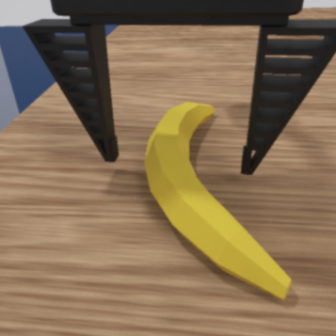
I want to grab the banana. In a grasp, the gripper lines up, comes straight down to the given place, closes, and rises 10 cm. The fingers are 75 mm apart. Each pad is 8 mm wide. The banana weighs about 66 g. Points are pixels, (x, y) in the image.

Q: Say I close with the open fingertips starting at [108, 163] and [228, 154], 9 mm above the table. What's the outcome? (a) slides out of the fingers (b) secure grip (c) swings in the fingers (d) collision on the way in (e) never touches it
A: b
